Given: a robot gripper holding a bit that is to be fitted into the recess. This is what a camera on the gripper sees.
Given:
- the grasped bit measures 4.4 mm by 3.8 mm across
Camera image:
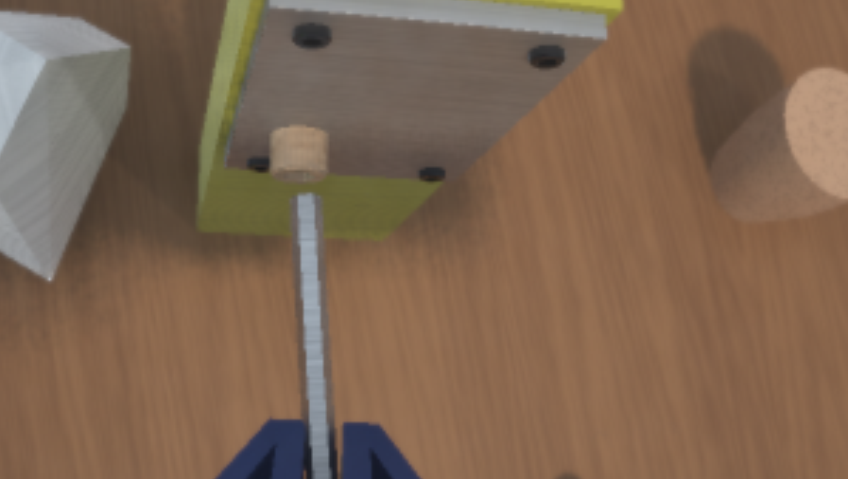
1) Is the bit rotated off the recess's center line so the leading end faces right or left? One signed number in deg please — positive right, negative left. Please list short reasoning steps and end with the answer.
Leading end at (305, 196)
30 mm back along its center line: (317, 413)
If it were straight, that would be at (303, 414)
The difference has a component of 14.4 px right
At about 7.53 px/mm, that's 14.4 / 7.53 = 1.9 mm
Its rear end leans asin(1.9 / 30) = 4° that way, so its leading end points left
So: -4
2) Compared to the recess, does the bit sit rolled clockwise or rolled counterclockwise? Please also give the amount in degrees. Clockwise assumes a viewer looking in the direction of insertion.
Unclear from this view: probably between 4° clockwise and 38° counterclockwise. I'd look again from closer, or from another side.
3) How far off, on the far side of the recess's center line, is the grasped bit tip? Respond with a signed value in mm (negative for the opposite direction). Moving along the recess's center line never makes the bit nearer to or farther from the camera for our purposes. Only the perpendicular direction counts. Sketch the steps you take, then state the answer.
Leading end at (305, 196), recess at (298, 176)
Gap along the axis ≈ 4.5 mm
Pushed straight in, it lands at (306, 165)
Its miss has a component of 11.2 px to the near side
Scale that way ≈ 1.96 px/mm
Offset = 11.2 / 1.96 = 5.7 mm
So: -5.7
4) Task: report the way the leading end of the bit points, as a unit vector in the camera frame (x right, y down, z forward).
[-0.07, -0.95, 0.31]
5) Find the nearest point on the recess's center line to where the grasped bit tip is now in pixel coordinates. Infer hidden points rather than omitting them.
(298, 206)
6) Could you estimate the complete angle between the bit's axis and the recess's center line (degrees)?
4°
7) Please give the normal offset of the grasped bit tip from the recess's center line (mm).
5.8 mm
